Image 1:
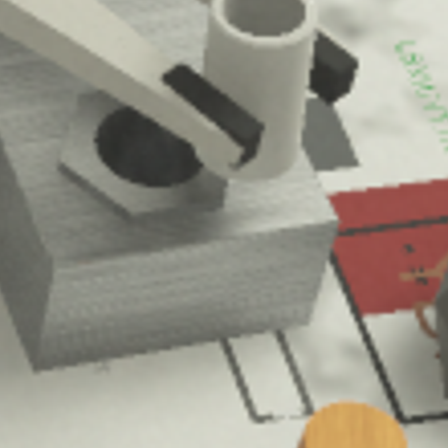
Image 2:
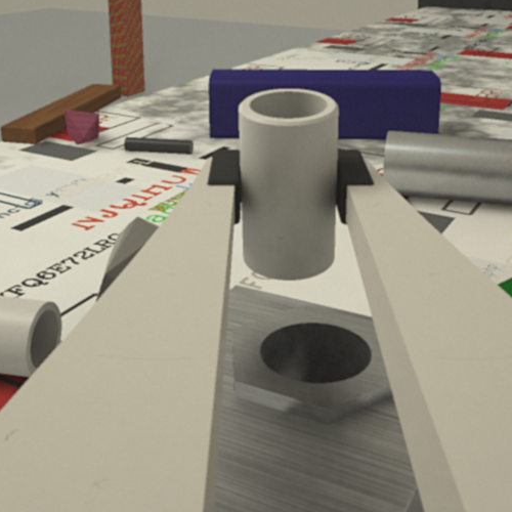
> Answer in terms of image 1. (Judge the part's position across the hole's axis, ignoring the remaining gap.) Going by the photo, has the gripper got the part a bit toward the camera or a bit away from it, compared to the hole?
A bit toward the camera, 6 mm.

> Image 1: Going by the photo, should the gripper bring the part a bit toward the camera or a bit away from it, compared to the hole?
A bit away from the camera, 6 mm.

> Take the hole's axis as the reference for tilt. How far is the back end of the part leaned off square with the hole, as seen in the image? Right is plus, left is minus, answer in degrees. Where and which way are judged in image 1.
-5°

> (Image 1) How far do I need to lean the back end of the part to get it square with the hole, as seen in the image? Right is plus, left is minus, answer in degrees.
5°

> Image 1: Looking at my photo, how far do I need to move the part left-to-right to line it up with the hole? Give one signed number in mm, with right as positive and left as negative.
-16 mm

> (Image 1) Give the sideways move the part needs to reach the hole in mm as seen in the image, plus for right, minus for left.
-16 mm

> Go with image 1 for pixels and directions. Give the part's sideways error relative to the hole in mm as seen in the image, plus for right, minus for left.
+16 mm

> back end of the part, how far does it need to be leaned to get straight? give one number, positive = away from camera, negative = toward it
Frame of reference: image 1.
-5°

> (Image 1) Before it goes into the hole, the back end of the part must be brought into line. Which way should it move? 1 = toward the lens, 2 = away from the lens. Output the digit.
1

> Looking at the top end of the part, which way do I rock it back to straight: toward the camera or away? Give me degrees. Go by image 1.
Toward the camera, 5°
